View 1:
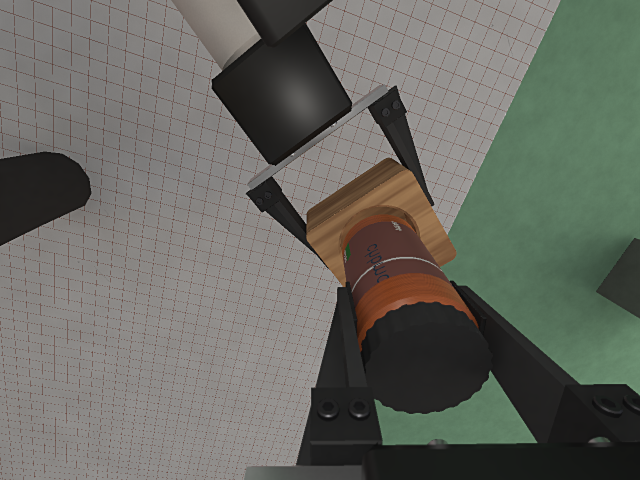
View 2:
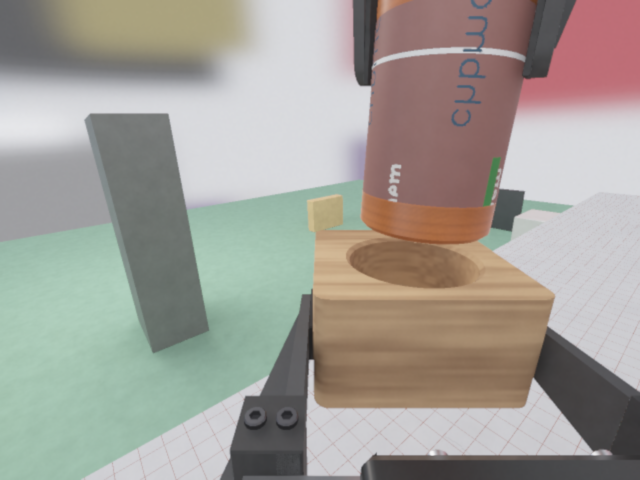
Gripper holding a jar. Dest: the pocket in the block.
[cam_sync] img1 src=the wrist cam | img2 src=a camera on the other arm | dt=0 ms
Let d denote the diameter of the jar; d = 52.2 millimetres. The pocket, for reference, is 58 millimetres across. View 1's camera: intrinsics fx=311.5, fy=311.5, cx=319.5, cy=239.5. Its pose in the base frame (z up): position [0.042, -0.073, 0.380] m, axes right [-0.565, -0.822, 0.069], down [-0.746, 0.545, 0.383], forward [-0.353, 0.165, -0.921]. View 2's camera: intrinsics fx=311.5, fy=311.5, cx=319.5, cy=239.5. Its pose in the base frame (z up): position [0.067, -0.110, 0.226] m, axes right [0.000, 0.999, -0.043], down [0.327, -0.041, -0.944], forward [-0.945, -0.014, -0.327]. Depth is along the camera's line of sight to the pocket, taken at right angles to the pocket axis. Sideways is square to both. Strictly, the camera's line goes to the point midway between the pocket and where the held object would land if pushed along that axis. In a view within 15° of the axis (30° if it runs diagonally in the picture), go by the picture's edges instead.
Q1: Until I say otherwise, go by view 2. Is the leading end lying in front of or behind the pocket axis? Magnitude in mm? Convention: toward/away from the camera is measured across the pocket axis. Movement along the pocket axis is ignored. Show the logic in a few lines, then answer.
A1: View 2: leading end at (420, 225), pocket at (411, 257)
View 1: leading end at (379, 248), pocket at (379, 244)
Let g be the gap along the axis, d the offset away from view 2's camera, and s the offset to the right in view 2
s ≈ 2.5 mm
In view 2 it looks 14.1 mm out along the axis: 0.93 g + 0.36 d = 14.1
In view 1 it looks 2.8 mm out along the axis: 0.47 g + 0.86 d - 0.18 s = 2.8
Solving: g = 17.4 mm, d = -5.7 mm
Answer: in front, 5.7 mm
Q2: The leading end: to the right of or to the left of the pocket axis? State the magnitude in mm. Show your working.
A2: Leading end at (420, 225), pocket at (411, 257)
Gap along the axis ≈ 17.3 mm
Pushed straight in, it lands at (416, 262)
Its miss has a component of 5.6 px to the right
Scale that way ≈ 2.28 px/mm
Offset = 5.6 / 2.28 = 2.5 mm
Answer: right, 2.5 mm
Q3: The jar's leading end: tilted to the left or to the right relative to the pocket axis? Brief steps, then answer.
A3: Leading end at (420, 225)
50 mm back along its center line: (439, 99)
If it were straight, that would be at (434, 99)
The difference has a component of 5.1 px to the right
At about 2.79 px/mm, that's 5.1 / 2.79 = 1.8 mm
Its back end leans asin(1.8 / 50) = 2° that way, so its leading end points to the left
Answer: left
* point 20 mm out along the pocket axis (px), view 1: (385, 256)
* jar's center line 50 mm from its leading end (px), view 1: (395, 290)
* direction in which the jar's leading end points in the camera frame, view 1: [-0.01, -0.43, 0.90]
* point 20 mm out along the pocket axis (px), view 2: (415, 216)
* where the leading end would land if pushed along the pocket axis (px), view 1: (374, 238)
